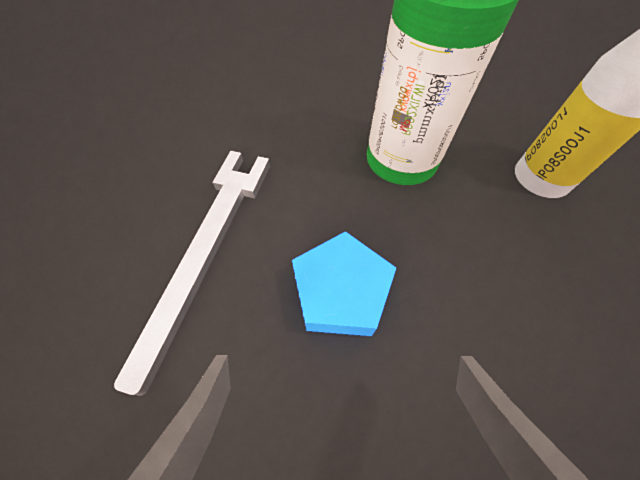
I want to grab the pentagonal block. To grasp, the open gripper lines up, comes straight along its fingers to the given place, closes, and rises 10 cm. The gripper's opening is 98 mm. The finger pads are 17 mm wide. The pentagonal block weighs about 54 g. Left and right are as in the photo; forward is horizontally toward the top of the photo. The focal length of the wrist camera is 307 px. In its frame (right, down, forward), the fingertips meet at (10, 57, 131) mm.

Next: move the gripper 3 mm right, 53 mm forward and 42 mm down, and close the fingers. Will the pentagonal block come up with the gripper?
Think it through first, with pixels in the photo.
Open fingertips: (263, 289) and (418, 290)
Their height above the table: 15 mm
Way in: clear.
The fingers overlap it by 17 mm from their tips.
Width at the pads: 60 mm
Once gripped, the pads press on it about 25° from head-on.
Weight: about 54 g
Center of mass: (342, 285)
The pads can hold that.
Answer: Yes.

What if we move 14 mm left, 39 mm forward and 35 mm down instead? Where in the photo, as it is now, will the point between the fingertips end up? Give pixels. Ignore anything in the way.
(313, 307)

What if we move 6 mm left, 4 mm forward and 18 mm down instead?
(328, 367)
